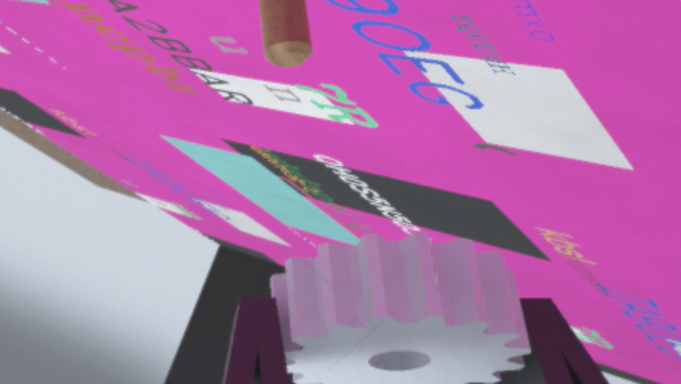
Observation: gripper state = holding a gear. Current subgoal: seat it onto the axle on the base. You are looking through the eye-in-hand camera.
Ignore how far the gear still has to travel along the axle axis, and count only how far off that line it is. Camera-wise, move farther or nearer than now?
Nearer

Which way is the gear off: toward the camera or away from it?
Away from the camera, 3.5 mm.

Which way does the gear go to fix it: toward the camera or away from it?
Toward the camera, 3.5 mm.

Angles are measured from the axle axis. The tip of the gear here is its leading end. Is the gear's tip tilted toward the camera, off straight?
No.

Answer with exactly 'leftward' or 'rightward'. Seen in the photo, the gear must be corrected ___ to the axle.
leftward

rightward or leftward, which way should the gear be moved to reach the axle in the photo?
leftward
